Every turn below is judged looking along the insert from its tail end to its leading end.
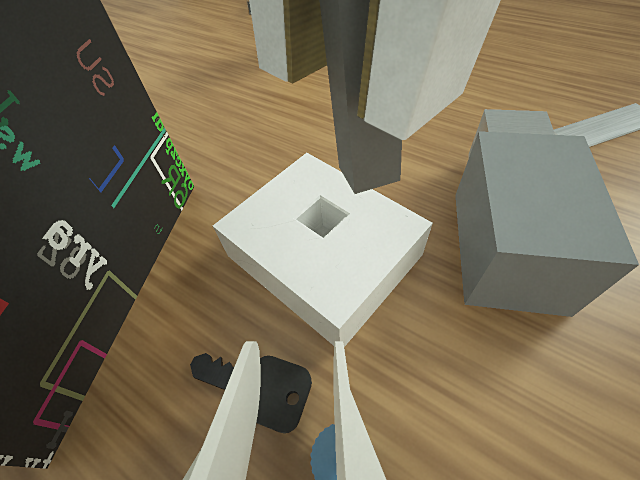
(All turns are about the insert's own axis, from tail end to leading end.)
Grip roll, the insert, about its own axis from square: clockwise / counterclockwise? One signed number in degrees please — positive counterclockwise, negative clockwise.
-31
